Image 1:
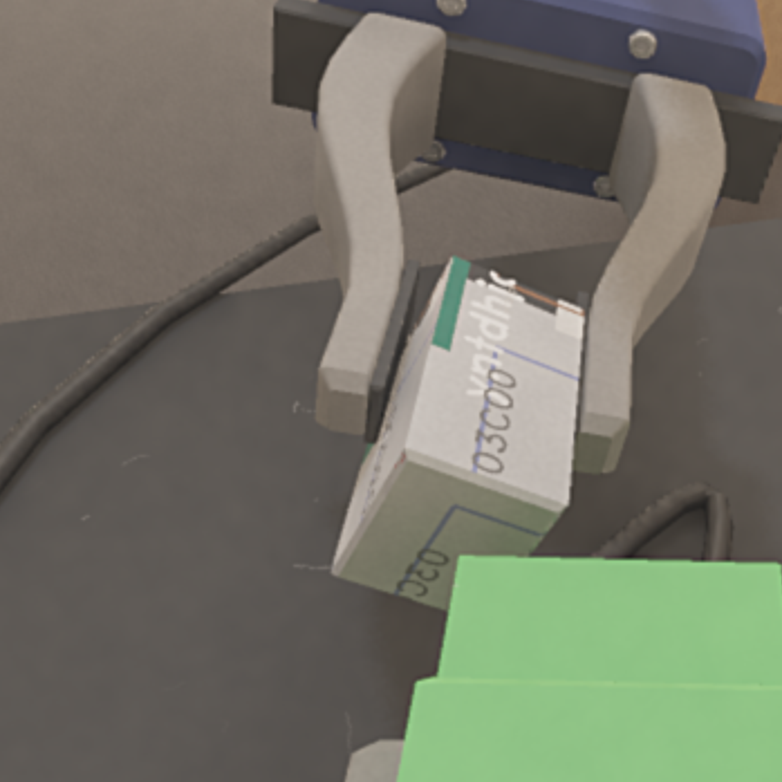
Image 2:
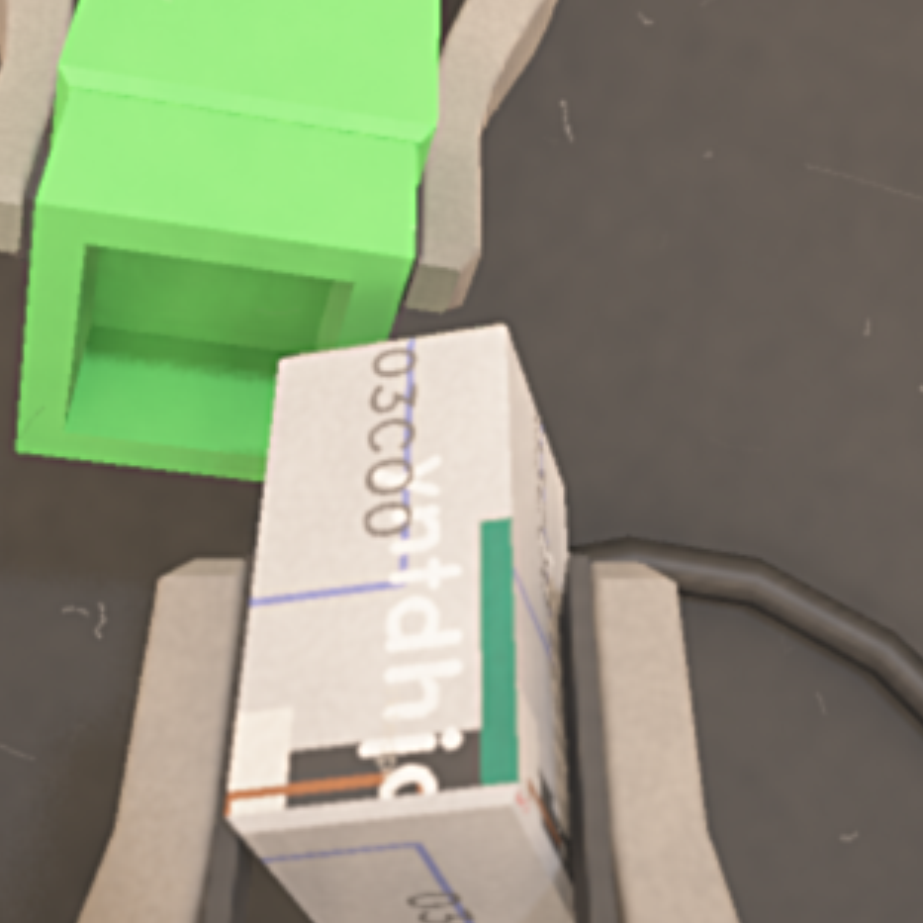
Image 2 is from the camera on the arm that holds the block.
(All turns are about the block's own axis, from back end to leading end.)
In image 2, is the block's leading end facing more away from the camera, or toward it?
away
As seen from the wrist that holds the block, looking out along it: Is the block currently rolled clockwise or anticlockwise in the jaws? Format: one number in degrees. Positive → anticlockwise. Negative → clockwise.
15.2
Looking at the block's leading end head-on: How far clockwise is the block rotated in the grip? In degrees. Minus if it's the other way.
15.2
